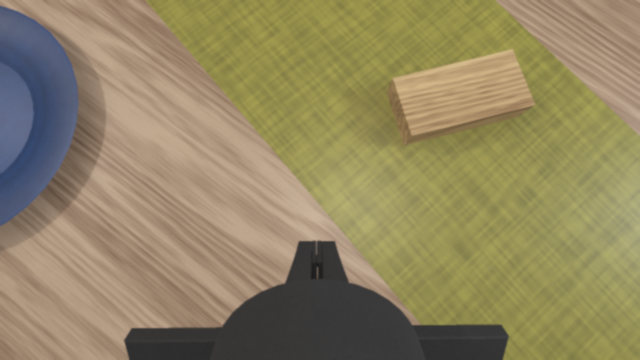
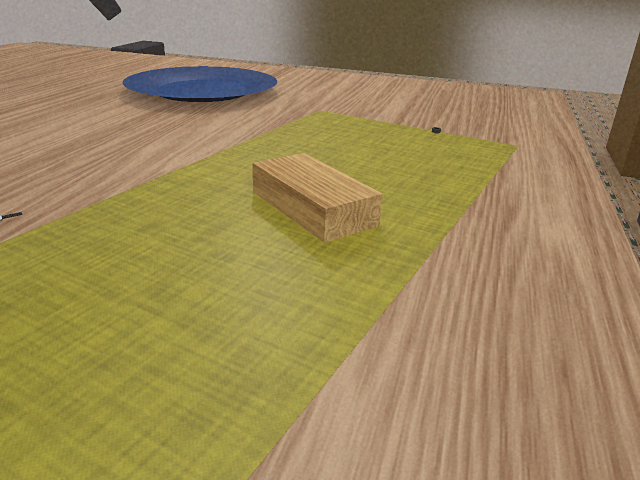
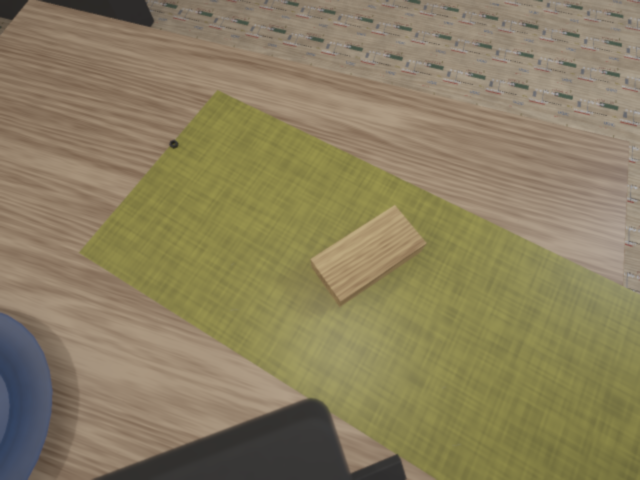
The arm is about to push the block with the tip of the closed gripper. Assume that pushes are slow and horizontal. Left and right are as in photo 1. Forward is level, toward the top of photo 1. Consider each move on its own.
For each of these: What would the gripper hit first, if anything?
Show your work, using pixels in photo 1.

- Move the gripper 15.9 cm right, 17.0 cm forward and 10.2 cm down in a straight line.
Path of the gripper's tip: [316, 253] to [502, 49]
Height above the table: 13.9 cm to 3.7 cm
Nothing is in the way.
Answer: Nothing

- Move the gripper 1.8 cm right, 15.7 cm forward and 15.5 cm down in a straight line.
Path of the gripper's tip: [316, 253] to [335, 90]
Height above the table: 13.9 cm to -1.5 cm
After 19.4 cm, a finger hits the table at [333, 108].
Answer: The table
